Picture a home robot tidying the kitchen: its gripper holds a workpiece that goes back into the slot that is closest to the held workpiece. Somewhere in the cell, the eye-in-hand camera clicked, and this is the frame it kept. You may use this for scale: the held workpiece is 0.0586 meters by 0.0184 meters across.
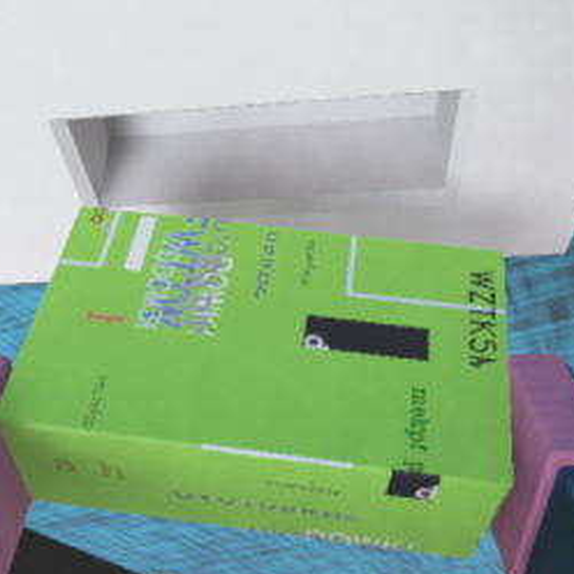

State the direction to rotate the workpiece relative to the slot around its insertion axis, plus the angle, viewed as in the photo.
counterclockwise, 5°
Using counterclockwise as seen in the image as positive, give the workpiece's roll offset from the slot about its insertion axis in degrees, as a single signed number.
-5
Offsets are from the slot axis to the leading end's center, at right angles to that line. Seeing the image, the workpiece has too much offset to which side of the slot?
The right
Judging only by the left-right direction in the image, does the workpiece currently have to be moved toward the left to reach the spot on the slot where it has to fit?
Yes
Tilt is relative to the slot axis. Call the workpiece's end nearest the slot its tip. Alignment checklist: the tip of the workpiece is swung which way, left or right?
right
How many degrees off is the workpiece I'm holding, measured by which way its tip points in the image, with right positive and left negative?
8°
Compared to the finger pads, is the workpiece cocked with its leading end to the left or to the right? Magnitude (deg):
8° right
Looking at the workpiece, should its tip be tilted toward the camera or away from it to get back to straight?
toward
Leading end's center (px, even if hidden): (285, 275)
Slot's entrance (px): (264, 164)
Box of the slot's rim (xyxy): [64, 100, 463, 217]
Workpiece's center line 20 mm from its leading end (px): (266, 380)
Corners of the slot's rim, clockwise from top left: (64, 129), (463, 100), (445, 196), (99, 217)
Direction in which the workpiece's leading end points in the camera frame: [0.15, -0.83, 0.53]
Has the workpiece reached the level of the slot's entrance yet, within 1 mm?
No
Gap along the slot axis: 22 mm
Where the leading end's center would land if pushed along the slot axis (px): (284, 163)
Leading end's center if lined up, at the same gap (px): (264, 277)
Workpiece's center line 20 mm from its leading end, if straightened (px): (287, 393)
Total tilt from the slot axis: 12°
